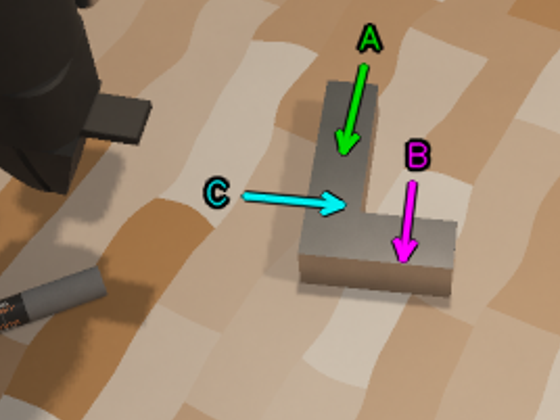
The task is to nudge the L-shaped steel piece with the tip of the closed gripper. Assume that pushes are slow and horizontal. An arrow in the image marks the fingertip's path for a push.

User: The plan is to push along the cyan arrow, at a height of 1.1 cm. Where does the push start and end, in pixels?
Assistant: From (245, 196) to (341, 205)

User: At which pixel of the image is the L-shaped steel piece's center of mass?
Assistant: (360, 203)

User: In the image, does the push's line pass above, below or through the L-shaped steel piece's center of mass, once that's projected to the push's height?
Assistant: Through it

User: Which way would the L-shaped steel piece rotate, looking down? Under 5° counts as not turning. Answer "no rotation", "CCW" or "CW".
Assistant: no rotation
